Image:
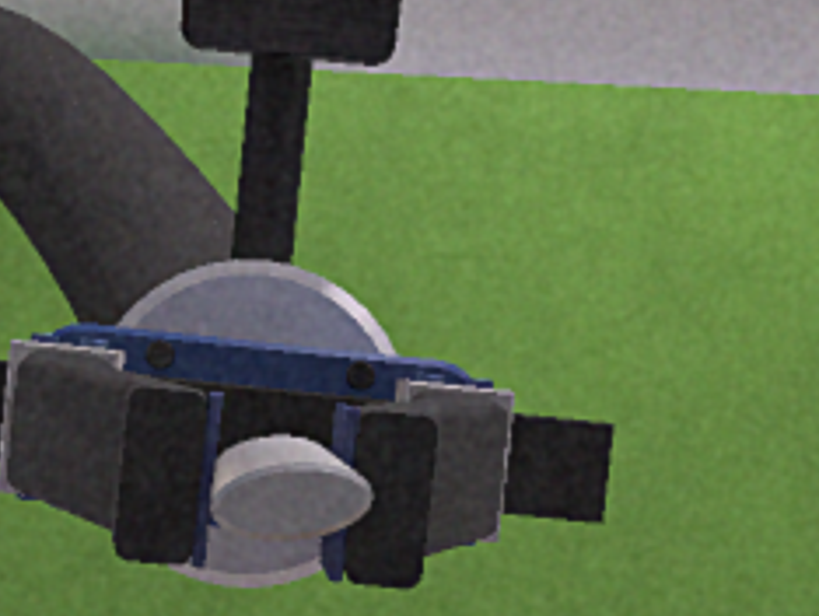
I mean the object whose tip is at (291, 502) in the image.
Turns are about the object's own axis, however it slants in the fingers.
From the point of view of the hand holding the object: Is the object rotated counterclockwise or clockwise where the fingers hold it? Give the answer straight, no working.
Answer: clockwise

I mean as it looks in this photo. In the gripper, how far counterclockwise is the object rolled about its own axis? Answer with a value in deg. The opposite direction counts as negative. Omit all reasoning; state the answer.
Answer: 11.4
